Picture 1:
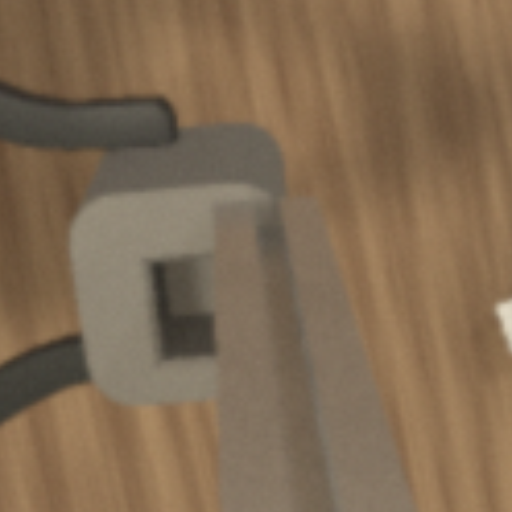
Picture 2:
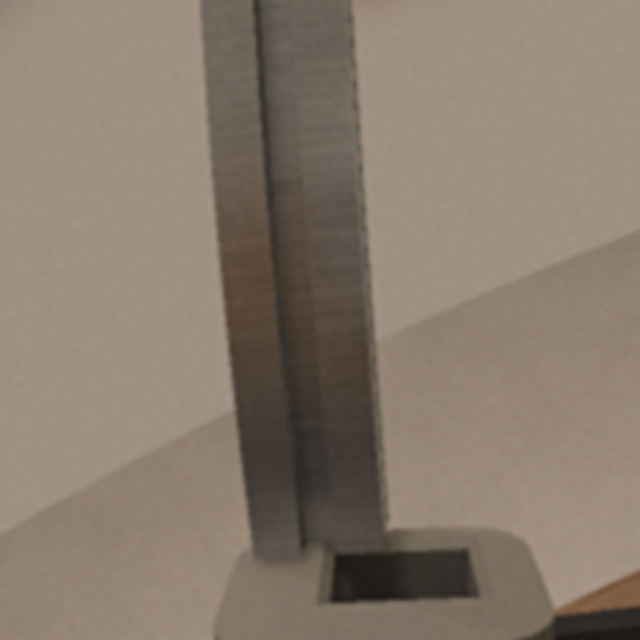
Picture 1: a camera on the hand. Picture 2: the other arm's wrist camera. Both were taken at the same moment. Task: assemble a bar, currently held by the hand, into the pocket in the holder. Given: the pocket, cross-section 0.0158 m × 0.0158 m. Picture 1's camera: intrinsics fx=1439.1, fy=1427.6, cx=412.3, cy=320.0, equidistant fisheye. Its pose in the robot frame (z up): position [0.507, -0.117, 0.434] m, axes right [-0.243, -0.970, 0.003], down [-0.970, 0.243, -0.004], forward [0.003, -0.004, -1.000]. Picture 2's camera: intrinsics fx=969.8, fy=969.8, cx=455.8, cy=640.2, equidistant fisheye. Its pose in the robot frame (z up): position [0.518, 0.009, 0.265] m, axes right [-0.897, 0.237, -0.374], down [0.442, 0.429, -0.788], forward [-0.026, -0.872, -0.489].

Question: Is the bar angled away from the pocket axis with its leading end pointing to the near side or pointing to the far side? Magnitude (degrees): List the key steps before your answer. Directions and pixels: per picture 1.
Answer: Leading end at (268, 248)
50 mm back along its center line: (286, 365)
If it were straight, that would be at (267, 383)
The difference has a component of 18.7 px to the near side
At about 8.04 px/mm, that's 18.7 / 8.04 = 2.3 mm
Its tail end leans asin(2.3 / 50) = 3° that way, so its leading end points to the far side
Final answer: far side, 3°

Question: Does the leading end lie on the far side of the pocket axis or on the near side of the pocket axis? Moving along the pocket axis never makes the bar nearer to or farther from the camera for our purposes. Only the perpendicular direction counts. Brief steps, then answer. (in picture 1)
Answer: Picture 1: leading end at (268, 248), pocket at (208, 309)
Picture 2: leading end at (325, 533), pocket at (402, 567)
Let g be the gap along the axis, d the offset away from picture 1's camera, and s the offset to the right in picture 1
s ≈ 8.2 mm
In picture 1 it looks -10.0 mm out along the axis: 0.35 g + 0.93 d - 0.05 s = -10.0
In picture 2 it looks 4.4 mm out along the axis: 0.93 g - 0.06 d + 0.37 s = 4.4
Solving: g = 0.8 mm, d = -10.6 mm
Final answer: near side

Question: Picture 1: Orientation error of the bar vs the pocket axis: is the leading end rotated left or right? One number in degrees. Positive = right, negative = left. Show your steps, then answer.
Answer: Leading end at (268, 248)
50 mm back along its center line: (286, 365)
If it were straight, that would be at (267, 383)
The difference has a component of 17.1 px right
At about 8.78 px/mm, that's 17.1 / 8.78 = 1.9 mm
Its tail end leans asin(1.9 / 50) = 2° that way, so its leading end points left
Final answer: -2
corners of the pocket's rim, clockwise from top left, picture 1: (149, 265), (255, 255), (266, 353), (162, 363)
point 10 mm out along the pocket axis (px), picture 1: (205, 334)
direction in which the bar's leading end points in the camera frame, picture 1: [-0.14, -0.31, 0.94]
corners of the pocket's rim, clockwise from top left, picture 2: (334, 545), (468, 539), (481, 593), (327, 600)
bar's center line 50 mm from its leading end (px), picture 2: (287, 107)
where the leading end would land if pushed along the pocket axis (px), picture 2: (325, 540)
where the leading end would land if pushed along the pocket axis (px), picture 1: (268, 247)

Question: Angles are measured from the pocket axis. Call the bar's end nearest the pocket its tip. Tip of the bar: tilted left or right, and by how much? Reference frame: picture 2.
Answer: Right by 2°

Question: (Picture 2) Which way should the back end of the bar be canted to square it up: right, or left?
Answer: It should be canted right.
